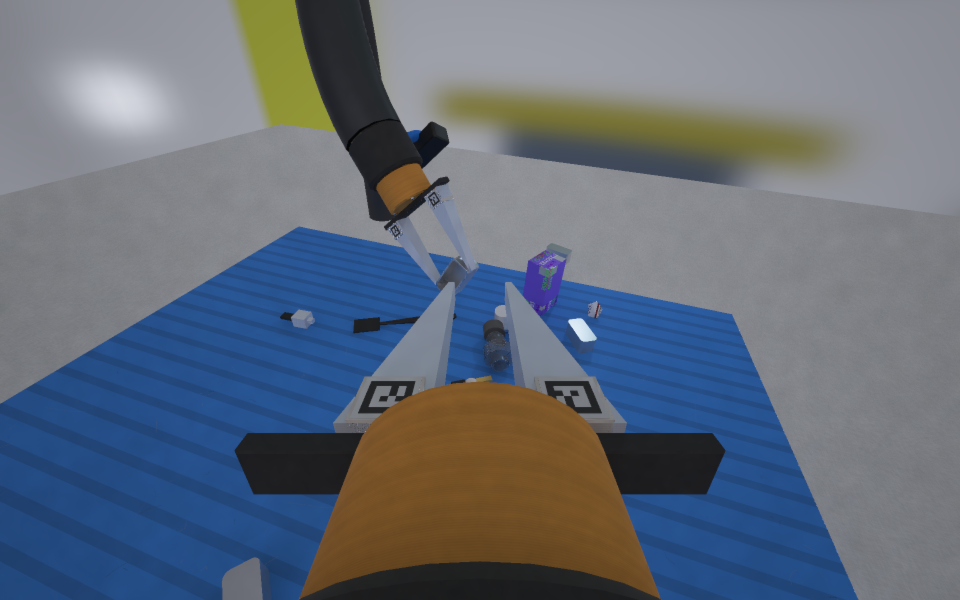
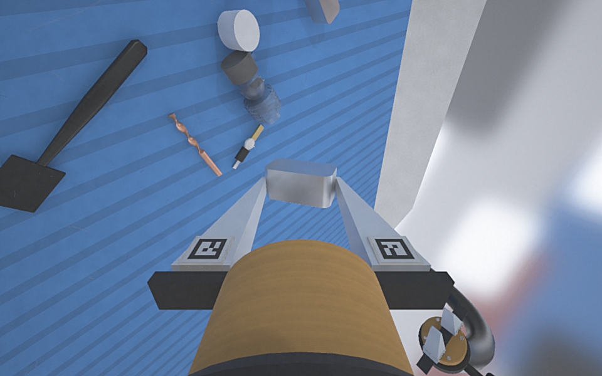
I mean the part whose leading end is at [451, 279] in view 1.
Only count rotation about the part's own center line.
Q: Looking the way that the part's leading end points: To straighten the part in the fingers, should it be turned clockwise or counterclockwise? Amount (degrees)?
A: Counterclockwise, 19 degrees
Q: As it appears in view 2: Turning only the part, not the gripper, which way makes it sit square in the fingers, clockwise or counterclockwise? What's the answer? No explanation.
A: Counterclockwise
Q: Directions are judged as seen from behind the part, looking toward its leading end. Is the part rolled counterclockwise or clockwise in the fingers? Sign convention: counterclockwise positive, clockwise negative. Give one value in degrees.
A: -19
